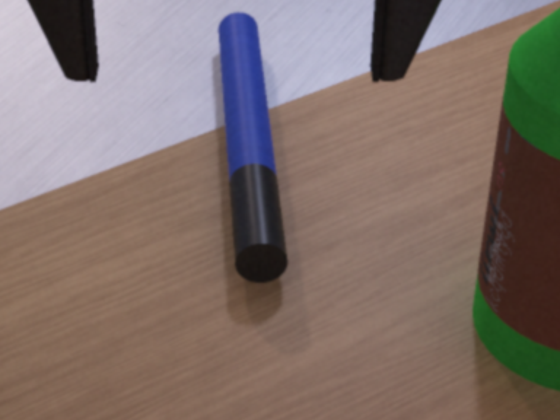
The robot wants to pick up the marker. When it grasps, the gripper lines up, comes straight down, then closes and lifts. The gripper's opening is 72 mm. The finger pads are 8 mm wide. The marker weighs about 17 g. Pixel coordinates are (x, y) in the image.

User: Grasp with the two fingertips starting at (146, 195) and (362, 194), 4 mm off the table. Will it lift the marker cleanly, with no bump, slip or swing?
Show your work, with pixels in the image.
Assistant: Way in: clear.
The fingers overlap it by 12 mm from their tips.
Width at the pads: 16 mm
Once gripped, the pads press on it head-on.
Weight: about 17 g
Center of mass: (248, 131), 30 mm horizontally from the middle of where it's gripped
The pads can hold that.
Answer: Yes.
